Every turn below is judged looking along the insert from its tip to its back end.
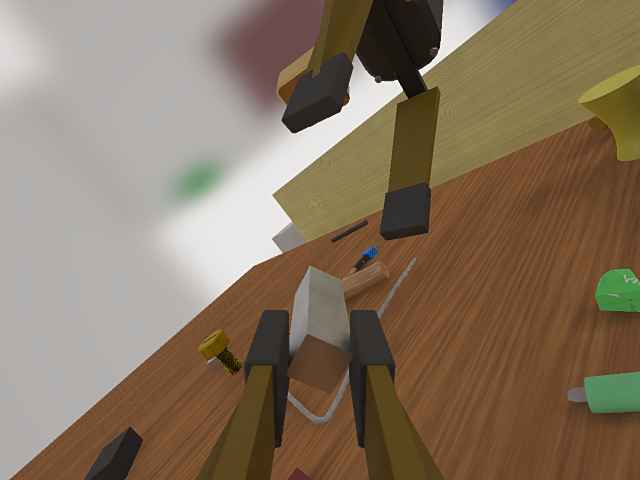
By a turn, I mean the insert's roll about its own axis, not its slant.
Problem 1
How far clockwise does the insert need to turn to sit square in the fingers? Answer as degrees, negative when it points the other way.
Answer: 26.4

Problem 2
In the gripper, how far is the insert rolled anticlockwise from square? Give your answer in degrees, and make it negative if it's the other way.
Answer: 26.4
